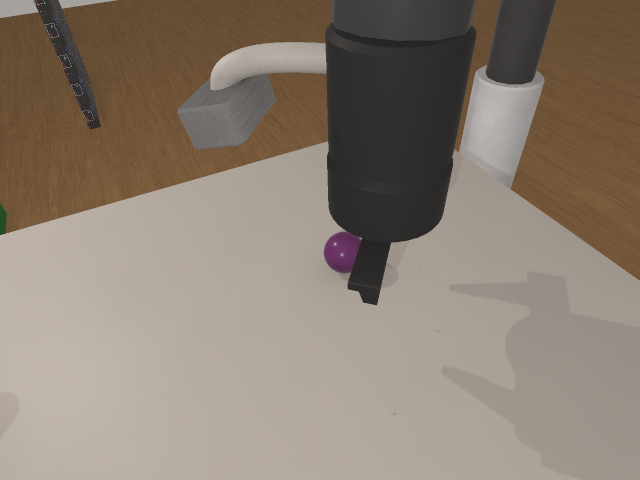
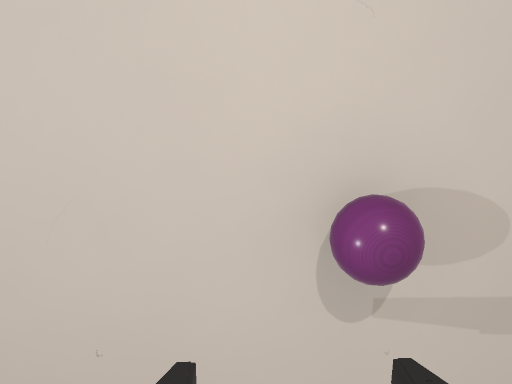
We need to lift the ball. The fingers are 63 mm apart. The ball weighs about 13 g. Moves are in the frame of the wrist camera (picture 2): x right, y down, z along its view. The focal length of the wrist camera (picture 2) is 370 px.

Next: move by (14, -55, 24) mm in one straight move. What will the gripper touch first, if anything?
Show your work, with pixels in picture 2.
Path of the gripper's tip: (294, 372) to (325, 200)
Height above the table: 46 mm to 11 mm
After 27 mm, a finger hits the ball at (400, 276).
Answer: The ball

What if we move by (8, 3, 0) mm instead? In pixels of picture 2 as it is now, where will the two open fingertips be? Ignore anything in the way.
(221, 382) and (416, 378)
